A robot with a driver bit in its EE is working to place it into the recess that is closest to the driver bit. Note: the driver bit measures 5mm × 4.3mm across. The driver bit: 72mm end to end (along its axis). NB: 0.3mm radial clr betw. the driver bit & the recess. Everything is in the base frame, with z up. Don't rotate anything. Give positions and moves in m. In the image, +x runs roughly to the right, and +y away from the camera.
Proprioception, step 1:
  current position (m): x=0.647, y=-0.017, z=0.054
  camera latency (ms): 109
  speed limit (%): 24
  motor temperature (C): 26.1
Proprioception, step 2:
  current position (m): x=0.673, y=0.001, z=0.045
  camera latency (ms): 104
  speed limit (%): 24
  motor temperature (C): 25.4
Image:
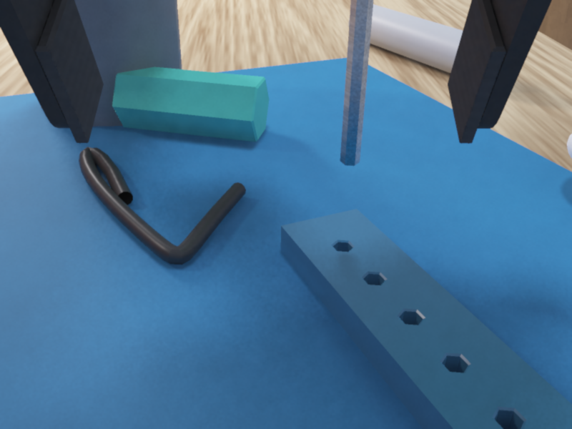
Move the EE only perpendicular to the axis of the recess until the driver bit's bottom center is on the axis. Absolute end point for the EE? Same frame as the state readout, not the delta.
x=0.673, y=0.001, z=0.045

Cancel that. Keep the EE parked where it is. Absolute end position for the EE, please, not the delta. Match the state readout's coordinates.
x=0.673, y=0.001, z=0.045

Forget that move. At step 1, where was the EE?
x=0.647, y=-0.017, z=0.054
